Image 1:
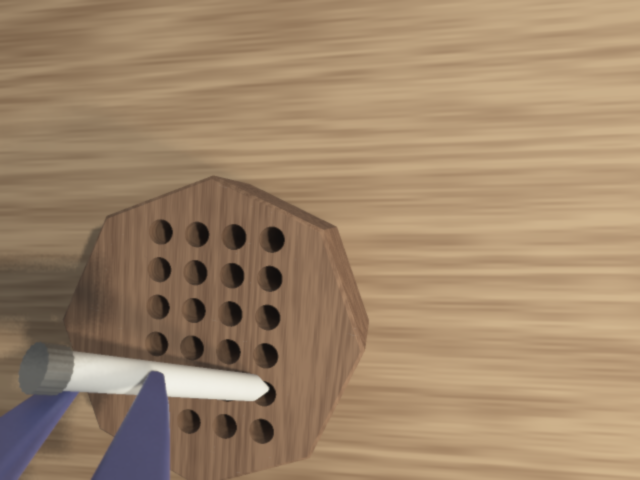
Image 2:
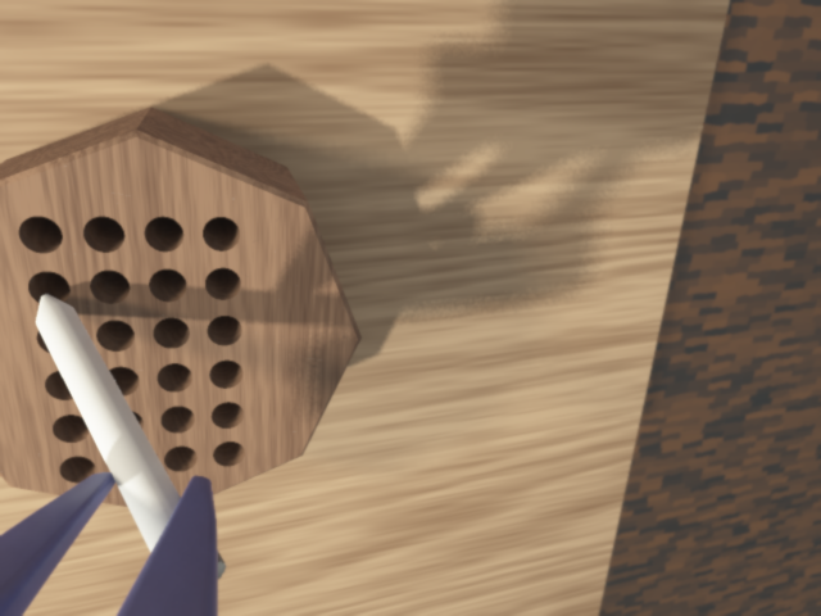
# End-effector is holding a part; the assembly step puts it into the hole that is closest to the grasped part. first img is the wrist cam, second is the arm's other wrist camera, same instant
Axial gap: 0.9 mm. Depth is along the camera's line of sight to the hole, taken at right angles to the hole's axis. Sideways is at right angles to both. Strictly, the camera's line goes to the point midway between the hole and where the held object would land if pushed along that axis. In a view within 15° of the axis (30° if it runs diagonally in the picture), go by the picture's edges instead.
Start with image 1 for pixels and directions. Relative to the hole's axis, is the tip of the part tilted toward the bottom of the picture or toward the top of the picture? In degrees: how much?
Down, 20 deg
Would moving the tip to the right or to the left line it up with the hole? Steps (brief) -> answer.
Tip at [265, 388], hole at [263, 393]
Gap along the axis ≈ 0.9 mm
Pushed straight in, it lands at [266, 388]
Its miss has a component of 2.9 px to the right
Scale that way ≈ 2.2 px/mm
Offset = 2.9 / 2.2 = 1.3 mm
=> Left
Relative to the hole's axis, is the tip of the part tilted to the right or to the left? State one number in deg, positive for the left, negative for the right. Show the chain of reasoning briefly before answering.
Tip at [265, 388]
50 mm back along its center line: [182, 381]
If it were straight, that would be at [229, 441]
The difference has a component of 54.8 px to the left
At about 2.76 px/mm, that's 54.8 / 2.76 = 19.9 mm
Its rear end leans asin(19.9 / 50) = 23° that way, so its tip points to the right
=> -23
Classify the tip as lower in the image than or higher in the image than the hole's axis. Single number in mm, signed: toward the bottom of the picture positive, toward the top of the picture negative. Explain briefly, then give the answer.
Tip at [265, 388], hole at [263, 393]
Gap along the axis ≈ 0.9 mm
Pushed straight in, it lands at [266, 388]
Its miss has a component of 5.8 px toward the top of the picture
Scale that way ≈ 2.22 px/mm
Offset = 5.8 / 2.22 = 2.6 mm
=> -2.6
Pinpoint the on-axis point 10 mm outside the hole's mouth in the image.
[257, 402]
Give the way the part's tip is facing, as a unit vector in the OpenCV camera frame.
[0.53, 0.30, 0.79]
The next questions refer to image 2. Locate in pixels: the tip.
[45, 298]
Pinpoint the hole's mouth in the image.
[49, 288]
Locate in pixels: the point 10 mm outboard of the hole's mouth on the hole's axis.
[41, 301]
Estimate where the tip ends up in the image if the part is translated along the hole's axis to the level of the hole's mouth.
[46, 297]
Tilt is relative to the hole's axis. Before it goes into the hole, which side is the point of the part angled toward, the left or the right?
It's angled toward the left.
